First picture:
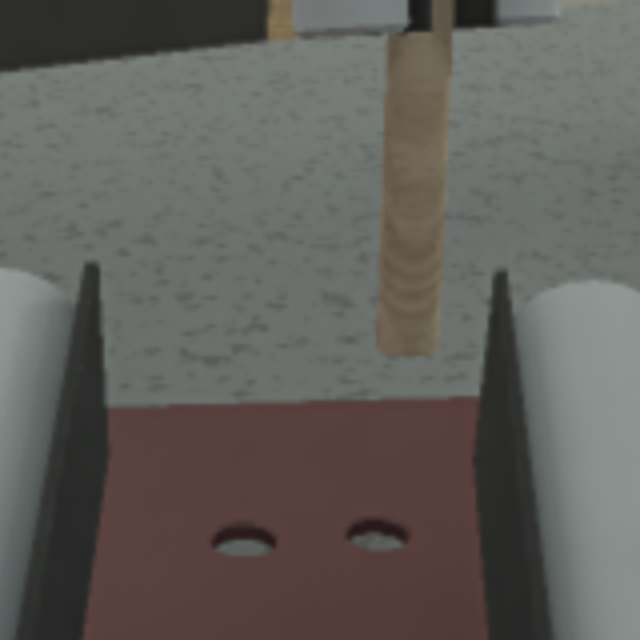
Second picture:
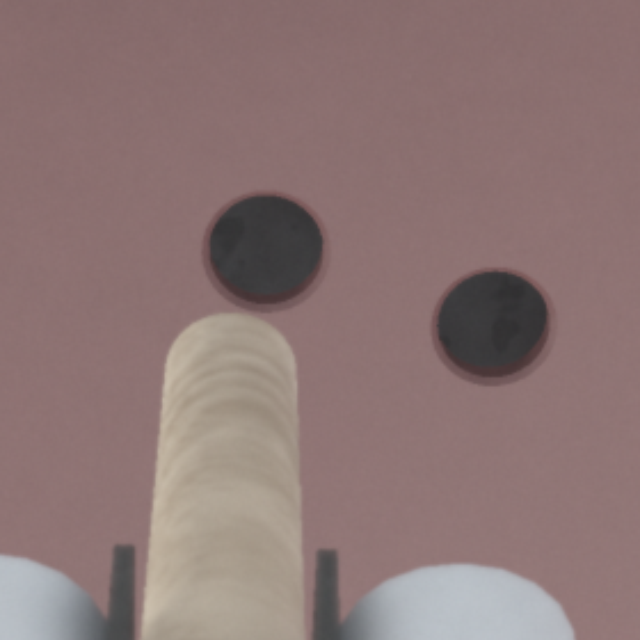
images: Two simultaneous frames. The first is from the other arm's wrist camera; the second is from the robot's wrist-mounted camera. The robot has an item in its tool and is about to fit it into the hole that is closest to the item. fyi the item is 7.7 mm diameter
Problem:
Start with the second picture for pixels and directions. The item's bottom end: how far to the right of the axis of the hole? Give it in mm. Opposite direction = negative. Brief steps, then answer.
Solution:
Tip at (230, 373), hole at (266, 252)
Gap along the axis ≈ 25.6 mm
Pushed straight in, it lands at (234, 238)
Its miss has a component of 31.5 px left
Scale that way ≈ 14.58 px/mm
Offset = 31.5 / 14.58 = 2.2 mm
So: -2.2
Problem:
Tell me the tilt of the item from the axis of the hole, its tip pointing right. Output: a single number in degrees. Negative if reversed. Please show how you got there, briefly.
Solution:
Tip at (230, 373)
20 mm back along its center line: (226, 527)
If it were straight, that would be at (226, 514)
The difference has a component of 0.2 px left
At about 19.44 px/mm, that's 0.2 / 19.44 = 0.0 mm
Its rear end leans asin(0.0 / 20) = 0° that way
So: 0
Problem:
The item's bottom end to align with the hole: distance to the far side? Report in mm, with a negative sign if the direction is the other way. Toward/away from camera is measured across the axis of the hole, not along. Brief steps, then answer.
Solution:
The second picture: tip at (230, 373), hole at (266, 252)
The first picture: tip at (407, 345), hole at (377, 532)
Let g be the gap along the axis, d the offset away from the second picture's camera, and s the offset to the right in the second picture
s ≈ -2.2 mm
In the second picture it looks 7.1 mm out along the axis: 0.32 g + 0.95 d + 0.02 s = 7.1
In the first picture it looks 22.5 mm out along the axis: 0.87 g + 0.42 d - 0.24 s = 22.5
Solving: g = 25.8 mm, d = -1.2 mm
So: 1.2
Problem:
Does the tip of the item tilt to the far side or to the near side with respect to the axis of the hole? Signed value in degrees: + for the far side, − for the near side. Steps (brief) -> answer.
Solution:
If it were straight, the item would be seen about 21° from end-on
It's seen about 23° from end-on
Its rear end leans 23 - 21 = 2° to the far side, so its tip points to the near side
So: -2
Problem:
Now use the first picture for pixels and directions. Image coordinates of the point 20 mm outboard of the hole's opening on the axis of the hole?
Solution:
(385, 386)
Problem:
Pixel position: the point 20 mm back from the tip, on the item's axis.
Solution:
(413, 189)
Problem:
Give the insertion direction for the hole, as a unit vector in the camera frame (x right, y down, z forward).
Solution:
[-0.06, 0.96, 0.26]
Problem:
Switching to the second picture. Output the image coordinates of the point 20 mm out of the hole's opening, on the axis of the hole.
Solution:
(267, 355)
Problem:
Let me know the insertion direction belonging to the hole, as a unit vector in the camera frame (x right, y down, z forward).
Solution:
[-0.05, -0.34, 0.94]
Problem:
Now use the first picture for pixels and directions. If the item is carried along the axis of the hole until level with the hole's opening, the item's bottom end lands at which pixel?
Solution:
(395, 532)
